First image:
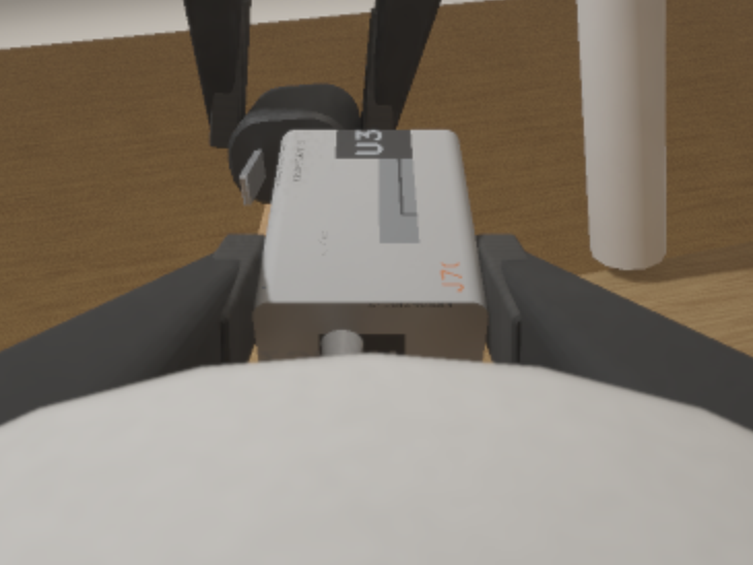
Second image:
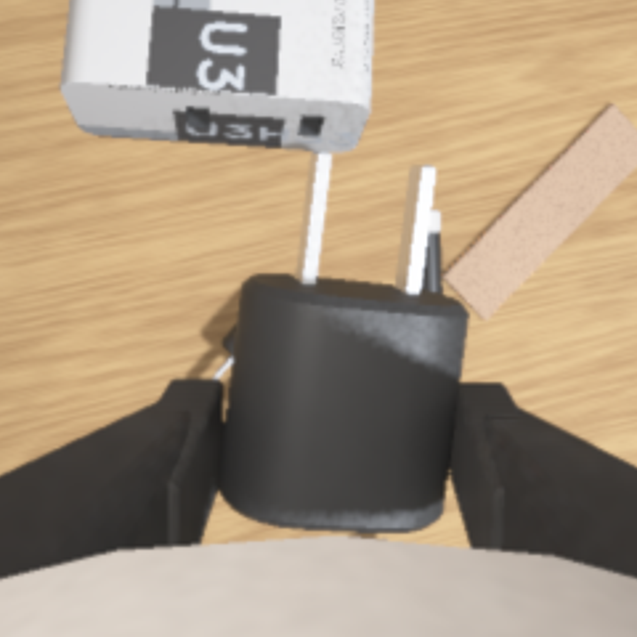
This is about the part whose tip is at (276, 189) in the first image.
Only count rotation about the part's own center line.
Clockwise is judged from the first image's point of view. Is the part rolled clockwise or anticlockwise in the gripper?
Anticlockwise
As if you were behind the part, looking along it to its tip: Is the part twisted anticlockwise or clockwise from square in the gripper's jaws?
Clockwise
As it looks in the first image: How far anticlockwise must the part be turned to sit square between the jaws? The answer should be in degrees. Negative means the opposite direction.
-11
